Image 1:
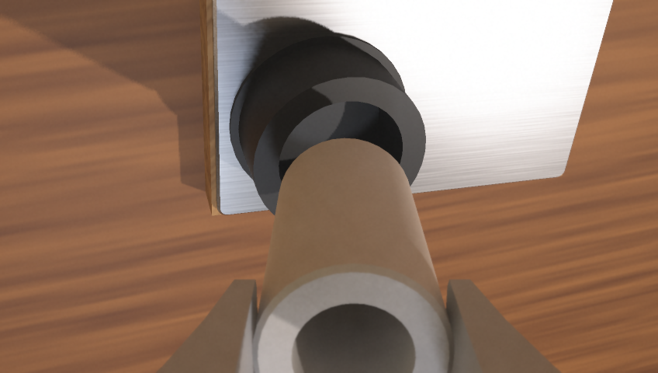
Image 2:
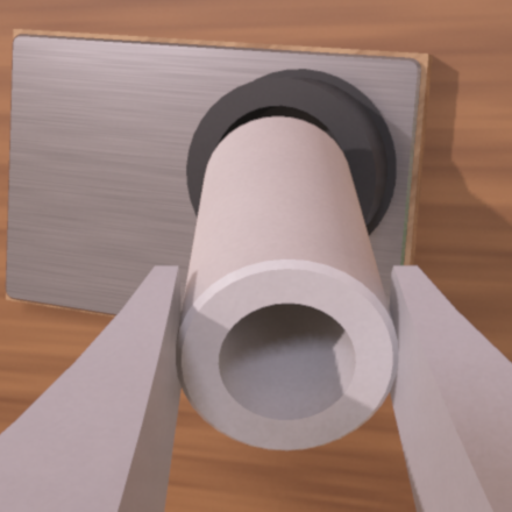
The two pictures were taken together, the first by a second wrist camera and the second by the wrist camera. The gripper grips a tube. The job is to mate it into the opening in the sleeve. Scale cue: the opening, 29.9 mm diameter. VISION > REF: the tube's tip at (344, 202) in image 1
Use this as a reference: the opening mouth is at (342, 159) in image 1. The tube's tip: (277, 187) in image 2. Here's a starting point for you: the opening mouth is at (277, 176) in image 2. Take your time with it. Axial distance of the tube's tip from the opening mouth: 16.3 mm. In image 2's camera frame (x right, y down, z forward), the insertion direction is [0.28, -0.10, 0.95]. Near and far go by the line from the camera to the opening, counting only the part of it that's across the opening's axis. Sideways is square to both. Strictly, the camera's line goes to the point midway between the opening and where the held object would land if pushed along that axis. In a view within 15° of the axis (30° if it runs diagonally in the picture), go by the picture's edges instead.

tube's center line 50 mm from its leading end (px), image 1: (351, 324)
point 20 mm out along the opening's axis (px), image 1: (370, 209)
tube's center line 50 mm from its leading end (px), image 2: (285, 325)
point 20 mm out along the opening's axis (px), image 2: (250, 188)
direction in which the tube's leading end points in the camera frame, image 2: [0.00, -0.35, 0.94]
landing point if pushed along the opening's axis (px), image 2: (297, 177)
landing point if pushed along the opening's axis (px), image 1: (323, 161)
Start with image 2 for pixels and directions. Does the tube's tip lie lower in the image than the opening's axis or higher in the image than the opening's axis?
lower
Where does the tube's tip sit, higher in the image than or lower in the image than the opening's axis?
lower
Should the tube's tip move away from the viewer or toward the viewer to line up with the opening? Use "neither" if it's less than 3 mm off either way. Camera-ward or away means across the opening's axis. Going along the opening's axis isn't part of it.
away
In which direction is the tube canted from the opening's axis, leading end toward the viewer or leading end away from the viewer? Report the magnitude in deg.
away, 8°
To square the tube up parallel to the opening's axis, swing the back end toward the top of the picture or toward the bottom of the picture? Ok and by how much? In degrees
up, 20°
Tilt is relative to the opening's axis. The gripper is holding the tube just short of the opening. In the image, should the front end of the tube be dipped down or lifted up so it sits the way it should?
down
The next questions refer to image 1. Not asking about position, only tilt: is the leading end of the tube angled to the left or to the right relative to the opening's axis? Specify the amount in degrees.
right, 8°
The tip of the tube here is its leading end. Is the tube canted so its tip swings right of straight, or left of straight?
Right
